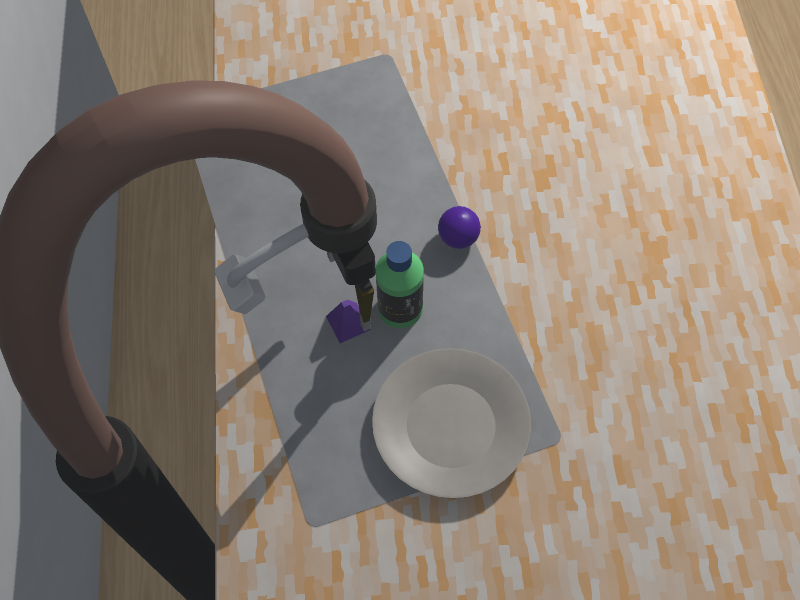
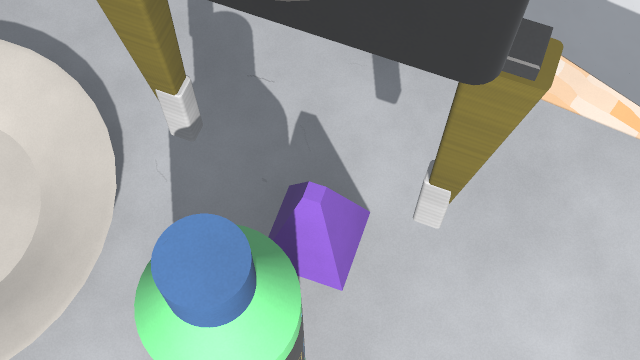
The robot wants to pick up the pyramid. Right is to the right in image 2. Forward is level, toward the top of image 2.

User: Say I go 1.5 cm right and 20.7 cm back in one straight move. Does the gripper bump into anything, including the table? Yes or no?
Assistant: Yes
